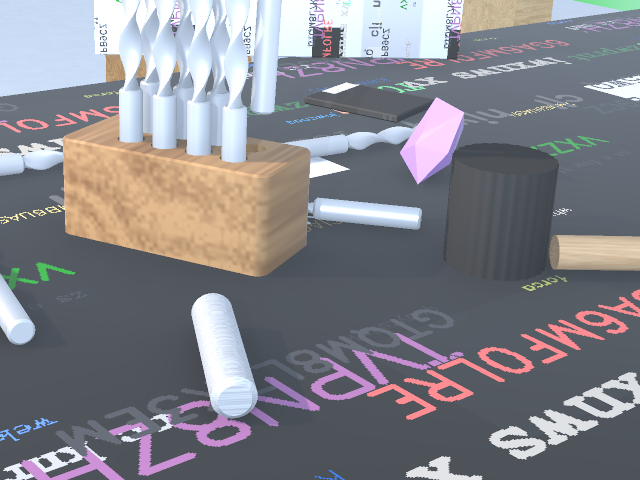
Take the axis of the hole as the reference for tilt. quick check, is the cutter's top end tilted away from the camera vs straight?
yes
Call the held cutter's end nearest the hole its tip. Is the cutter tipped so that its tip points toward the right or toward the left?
Its tip points toward the left.
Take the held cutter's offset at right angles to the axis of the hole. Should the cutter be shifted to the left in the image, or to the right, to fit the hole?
It should be shifted to the left.
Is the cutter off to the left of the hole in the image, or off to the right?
It's off to the right.
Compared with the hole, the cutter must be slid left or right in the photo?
Left
